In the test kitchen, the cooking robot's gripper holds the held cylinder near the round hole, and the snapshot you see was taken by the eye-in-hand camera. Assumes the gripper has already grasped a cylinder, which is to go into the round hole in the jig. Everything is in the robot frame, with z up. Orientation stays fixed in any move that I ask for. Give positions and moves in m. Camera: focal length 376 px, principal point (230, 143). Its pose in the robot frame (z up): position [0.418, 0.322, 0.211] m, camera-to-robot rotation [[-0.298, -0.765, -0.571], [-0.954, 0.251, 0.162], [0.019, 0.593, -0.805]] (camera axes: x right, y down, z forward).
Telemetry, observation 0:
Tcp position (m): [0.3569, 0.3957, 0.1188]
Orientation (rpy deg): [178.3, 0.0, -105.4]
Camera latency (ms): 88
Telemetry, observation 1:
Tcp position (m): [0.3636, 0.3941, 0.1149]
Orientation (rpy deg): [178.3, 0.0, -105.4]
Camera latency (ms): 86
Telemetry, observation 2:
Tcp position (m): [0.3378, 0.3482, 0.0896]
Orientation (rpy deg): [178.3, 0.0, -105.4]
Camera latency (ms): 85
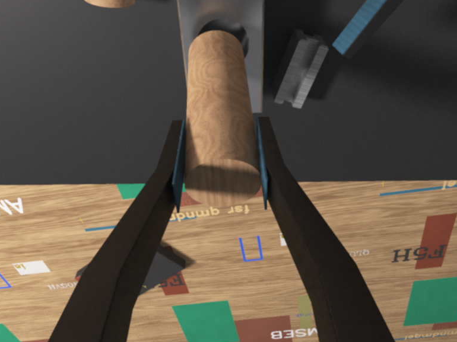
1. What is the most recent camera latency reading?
85 ms
